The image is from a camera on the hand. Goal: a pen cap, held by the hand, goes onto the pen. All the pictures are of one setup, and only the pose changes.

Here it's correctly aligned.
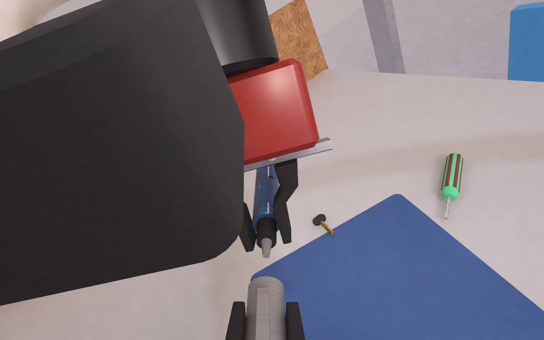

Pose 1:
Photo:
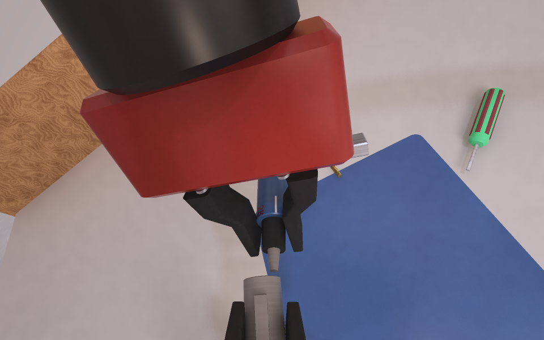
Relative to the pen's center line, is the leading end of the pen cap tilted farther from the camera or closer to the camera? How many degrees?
Closer, 8.6°
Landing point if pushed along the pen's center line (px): [262, 270]

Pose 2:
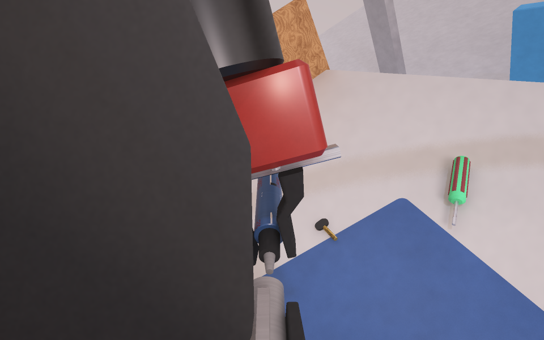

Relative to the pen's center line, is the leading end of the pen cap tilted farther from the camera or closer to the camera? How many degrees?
0.0°
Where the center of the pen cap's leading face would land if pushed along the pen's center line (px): [266, 272]

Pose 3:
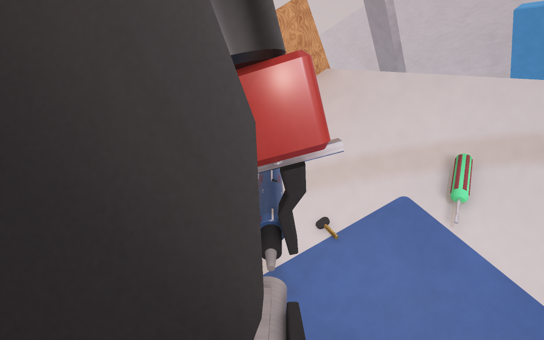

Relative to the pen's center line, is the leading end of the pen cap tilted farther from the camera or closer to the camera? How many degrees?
Closer, 0.1°
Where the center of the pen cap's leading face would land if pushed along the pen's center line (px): [269, 274]

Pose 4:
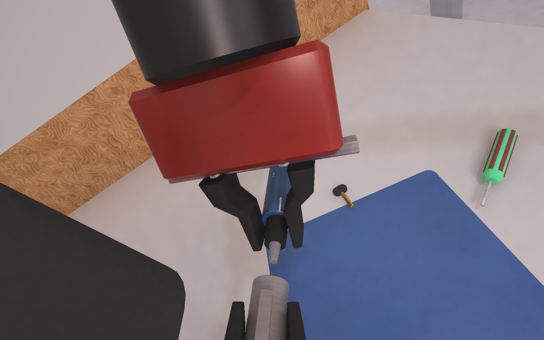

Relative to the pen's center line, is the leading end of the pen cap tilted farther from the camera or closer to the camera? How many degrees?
Closer, 0.2°
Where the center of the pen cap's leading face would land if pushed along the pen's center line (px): [273, 262]

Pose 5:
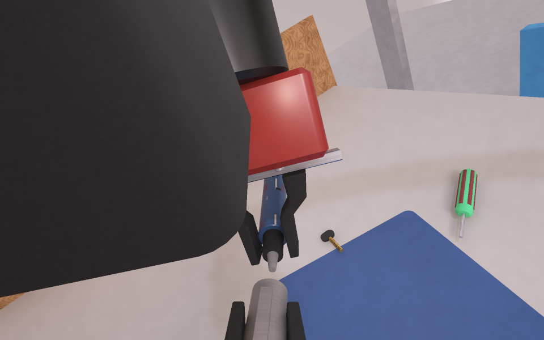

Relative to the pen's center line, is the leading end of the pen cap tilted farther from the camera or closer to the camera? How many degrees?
Farther, 5.4°
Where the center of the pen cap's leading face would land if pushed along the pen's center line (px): [270, 271]

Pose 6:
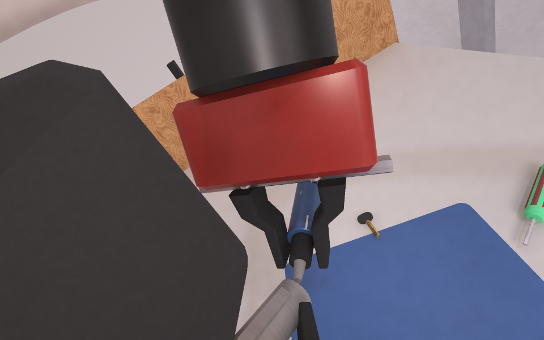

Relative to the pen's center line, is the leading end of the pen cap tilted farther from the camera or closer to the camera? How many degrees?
Farther, 6.4°
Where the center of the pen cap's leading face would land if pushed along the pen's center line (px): [297, 280]

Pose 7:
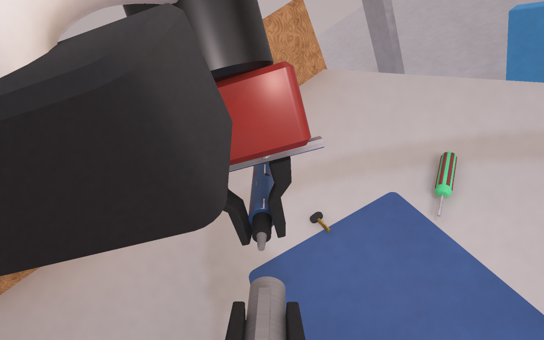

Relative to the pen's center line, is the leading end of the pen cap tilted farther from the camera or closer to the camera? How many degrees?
Farther, 0.7°
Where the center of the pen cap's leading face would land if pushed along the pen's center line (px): [267, 245]
